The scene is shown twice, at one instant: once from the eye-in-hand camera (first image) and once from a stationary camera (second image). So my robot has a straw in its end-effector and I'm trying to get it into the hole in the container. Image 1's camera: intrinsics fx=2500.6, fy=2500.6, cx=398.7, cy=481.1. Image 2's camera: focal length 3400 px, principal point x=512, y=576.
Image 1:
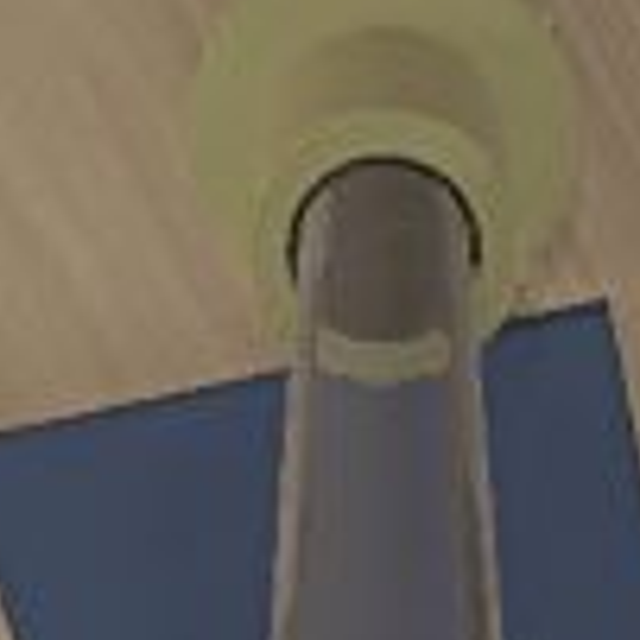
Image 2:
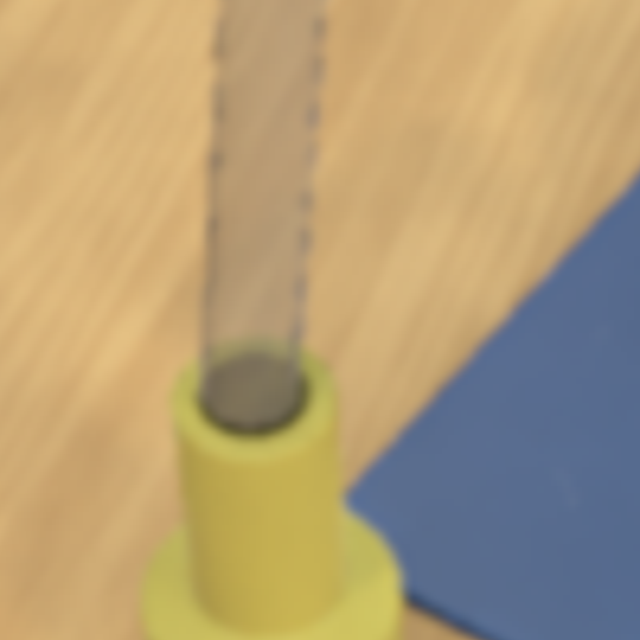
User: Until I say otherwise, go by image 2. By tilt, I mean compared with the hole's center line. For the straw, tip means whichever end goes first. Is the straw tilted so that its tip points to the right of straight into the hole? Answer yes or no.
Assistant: no

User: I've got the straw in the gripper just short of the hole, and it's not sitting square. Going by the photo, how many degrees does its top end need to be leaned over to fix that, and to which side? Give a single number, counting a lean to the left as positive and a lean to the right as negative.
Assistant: 6°

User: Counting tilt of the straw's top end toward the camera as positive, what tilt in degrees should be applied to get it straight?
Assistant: 5°
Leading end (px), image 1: x=384, y=242
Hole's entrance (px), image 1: x=384, y=250
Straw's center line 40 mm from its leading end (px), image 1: x=386, y=549
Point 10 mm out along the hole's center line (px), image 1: x=384, y=292
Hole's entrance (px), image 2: x=253, y=395
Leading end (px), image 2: x=248, y=393
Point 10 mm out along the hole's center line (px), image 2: x=248, y=331
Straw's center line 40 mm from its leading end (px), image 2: x=266, y=98
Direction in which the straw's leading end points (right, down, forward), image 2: [-0.10, 0.70, 0.71]
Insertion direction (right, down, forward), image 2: [0.00, 0.63, 0.78]
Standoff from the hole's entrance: 1 mm
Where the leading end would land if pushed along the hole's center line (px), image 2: x=248, y=398
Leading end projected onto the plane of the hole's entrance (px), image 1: x=383, y=239

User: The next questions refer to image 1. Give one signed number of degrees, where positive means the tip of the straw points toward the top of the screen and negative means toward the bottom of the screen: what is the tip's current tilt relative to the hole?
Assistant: 8
